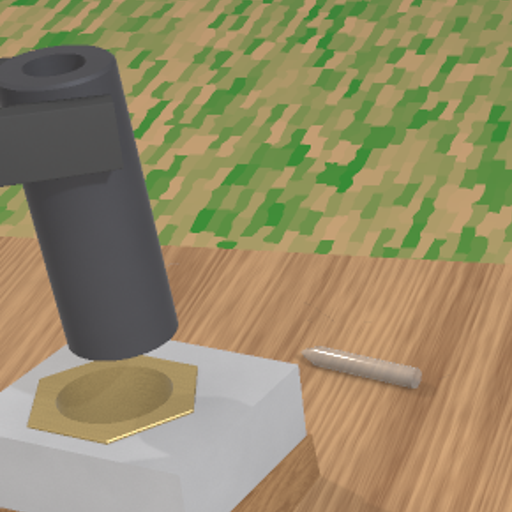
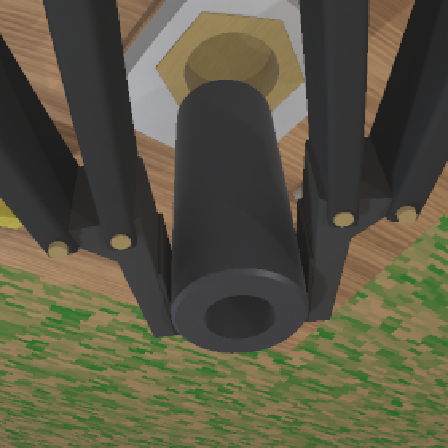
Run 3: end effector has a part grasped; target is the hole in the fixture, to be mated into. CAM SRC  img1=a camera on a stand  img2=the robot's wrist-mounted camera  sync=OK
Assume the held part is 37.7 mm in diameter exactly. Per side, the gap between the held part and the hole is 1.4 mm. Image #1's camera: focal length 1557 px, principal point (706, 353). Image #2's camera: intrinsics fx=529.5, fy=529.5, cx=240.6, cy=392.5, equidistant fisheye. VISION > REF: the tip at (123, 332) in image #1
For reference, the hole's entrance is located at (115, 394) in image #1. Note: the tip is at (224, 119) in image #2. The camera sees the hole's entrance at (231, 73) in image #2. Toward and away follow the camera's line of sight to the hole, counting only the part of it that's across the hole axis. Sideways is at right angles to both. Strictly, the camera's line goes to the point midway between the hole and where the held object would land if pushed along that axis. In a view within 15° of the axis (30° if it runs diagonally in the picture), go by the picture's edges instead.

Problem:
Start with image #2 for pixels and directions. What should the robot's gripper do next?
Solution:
Swing the part's rear end 4° to the far side, pivoting on its tip. Shift the part 6 mm right and 6 mm to the near side. Then slide it straight in.
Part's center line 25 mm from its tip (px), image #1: (107, 271)
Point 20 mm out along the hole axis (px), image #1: (106, 346)
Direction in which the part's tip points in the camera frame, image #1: [0.02, 0.85, 0.53]
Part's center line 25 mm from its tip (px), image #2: (227, 154)
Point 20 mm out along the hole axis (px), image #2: (235, 97)
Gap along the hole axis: 27 mm
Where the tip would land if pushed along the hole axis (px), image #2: (220, 85)
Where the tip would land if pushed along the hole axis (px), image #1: (134, 397)
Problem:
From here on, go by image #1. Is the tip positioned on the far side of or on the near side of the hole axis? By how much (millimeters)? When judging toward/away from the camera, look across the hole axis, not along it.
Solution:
5 mm to the near side
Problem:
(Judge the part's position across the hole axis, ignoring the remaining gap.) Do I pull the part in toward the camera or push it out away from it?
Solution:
Push it out away from the camera, 5 mm.
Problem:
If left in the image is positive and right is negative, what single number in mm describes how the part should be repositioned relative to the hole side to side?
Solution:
+6 mm
